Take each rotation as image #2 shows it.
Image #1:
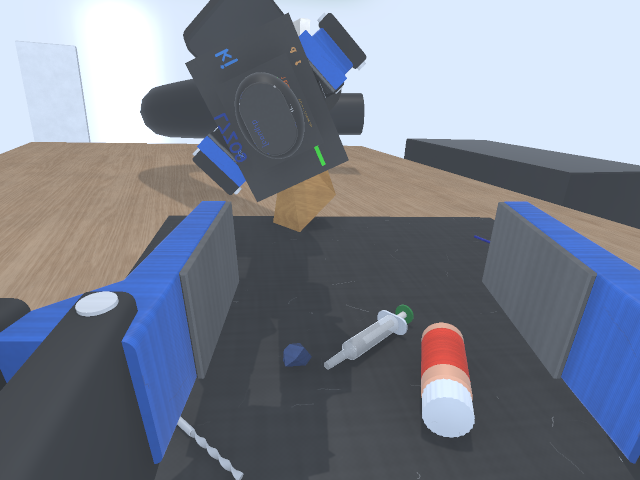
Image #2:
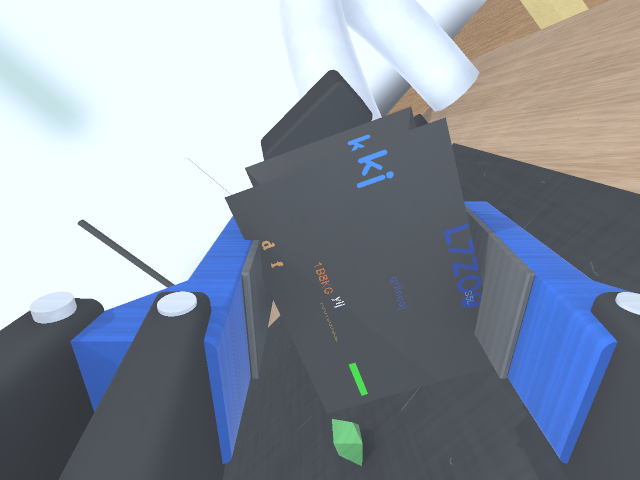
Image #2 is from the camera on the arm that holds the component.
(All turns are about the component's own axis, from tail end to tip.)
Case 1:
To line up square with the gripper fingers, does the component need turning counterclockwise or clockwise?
Clockwise

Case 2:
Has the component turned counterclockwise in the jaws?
Yes
